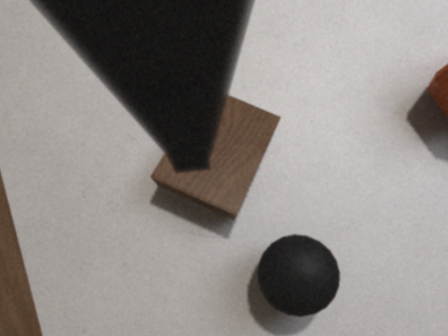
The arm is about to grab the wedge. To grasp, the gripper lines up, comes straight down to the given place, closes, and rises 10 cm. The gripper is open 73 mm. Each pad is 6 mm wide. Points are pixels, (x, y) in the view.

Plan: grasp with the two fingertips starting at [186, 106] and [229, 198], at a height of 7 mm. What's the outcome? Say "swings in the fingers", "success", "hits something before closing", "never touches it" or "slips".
hits something before closing
